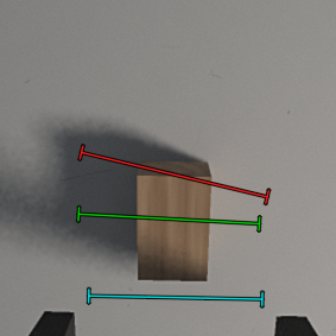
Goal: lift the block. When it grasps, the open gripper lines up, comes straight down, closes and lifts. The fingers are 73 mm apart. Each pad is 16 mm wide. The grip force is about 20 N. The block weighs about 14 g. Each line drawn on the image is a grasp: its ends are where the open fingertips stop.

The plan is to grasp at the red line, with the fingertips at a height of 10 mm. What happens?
It's held firmly, and lifts cleanly.
